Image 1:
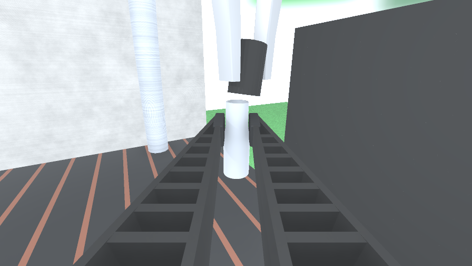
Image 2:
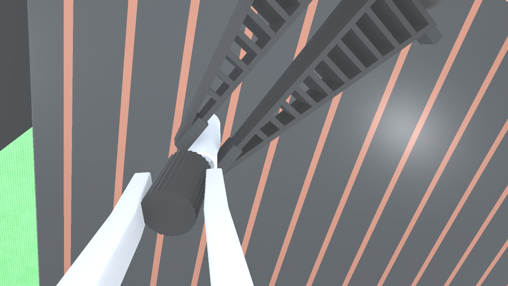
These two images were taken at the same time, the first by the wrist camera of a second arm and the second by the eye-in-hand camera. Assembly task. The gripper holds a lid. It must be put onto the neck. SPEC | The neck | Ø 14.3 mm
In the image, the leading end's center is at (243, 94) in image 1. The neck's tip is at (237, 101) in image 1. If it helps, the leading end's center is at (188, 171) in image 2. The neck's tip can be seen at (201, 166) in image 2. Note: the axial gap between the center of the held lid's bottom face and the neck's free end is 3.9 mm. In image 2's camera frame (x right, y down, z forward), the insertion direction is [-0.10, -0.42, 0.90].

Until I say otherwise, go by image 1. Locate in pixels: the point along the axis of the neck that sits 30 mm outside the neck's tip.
(238, 48)

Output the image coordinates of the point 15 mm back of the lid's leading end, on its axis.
(246, 69)

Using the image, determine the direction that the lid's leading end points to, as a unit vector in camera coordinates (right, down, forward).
[-0.12, 0.97, 0.20]

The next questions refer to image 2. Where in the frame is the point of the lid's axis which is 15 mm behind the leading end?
(179, 190)

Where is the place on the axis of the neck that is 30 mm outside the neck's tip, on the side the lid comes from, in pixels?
(197, 206)

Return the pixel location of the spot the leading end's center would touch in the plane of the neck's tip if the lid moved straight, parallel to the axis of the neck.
(189, 166)

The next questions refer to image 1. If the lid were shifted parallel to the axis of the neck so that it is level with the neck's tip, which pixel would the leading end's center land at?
(243, 100)

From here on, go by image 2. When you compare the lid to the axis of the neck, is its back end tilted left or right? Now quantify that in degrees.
9.2° left

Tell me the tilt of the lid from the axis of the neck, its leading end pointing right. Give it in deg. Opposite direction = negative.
9.2

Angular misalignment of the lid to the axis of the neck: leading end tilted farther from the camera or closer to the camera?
Closer

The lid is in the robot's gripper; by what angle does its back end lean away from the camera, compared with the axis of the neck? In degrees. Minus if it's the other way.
2.6

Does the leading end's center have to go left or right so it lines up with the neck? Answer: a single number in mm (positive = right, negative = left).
5.3

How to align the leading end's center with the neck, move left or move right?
Right
